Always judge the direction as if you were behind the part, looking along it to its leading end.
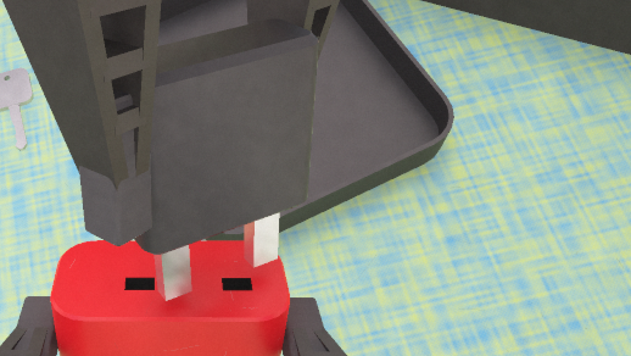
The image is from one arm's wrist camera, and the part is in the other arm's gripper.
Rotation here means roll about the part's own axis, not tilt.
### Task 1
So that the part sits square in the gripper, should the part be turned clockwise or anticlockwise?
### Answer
anticlockwise
